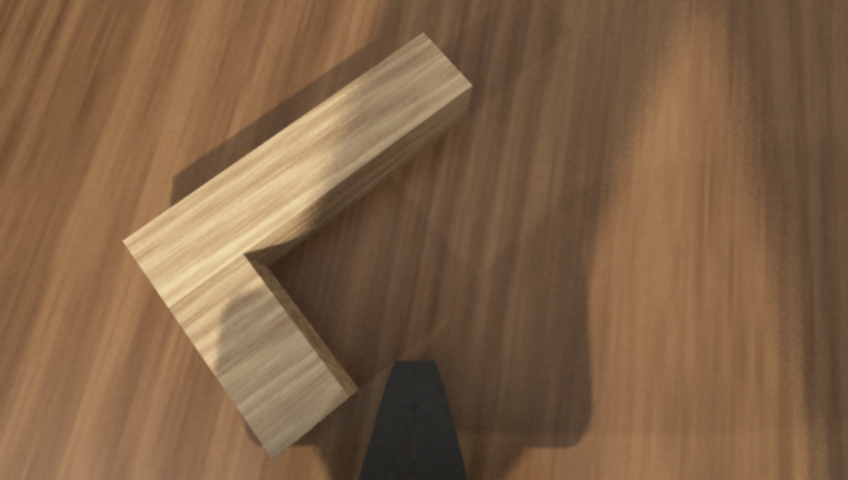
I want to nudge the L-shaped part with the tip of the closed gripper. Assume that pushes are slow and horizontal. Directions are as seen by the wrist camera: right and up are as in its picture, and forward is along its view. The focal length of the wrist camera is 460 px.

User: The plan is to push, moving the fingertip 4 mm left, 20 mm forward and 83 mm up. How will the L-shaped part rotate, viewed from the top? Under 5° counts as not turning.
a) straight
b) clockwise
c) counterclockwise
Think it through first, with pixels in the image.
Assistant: The push goes from (415, 369) to (403, 104).
In the image, it goes mostly up.
The center of mass is at (301, 225). Projected to the push's height, it's at (305, 229).
The push's line passes right of the center of mass.
Pushing up, right of the center of mass, turns it counterclockwise.
Answer: c

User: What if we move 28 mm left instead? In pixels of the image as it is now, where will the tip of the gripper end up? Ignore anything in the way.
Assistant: (318, 369)

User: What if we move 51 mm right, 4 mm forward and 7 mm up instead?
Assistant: (584, 343)

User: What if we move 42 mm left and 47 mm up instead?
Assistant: (271, 208)
